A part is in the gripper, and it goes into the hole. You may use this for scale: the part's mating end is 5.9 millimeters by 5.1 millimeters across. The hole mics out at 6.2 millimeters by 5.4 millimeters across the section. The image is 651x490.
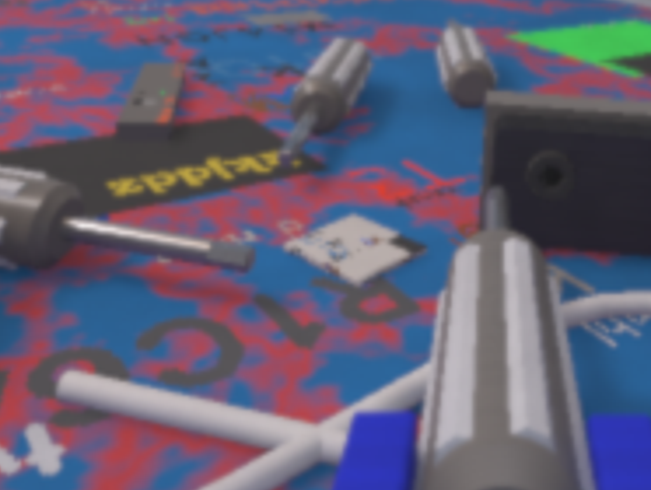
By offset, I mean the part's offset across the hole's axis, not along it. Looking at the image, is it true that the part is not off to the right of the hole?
Yes
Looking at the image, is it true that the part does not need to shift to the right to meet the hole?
No
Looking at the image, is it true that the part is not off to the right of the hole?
Yes
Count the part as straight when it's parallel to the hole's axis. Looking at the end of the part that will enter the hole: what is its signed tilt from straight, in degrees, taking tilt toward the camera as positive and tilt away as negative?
-5°
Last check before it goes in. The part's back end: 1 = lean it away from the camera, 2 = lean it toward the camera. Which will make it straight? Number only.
1
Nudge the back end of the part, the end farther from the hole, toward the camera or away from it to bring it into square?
Away from it
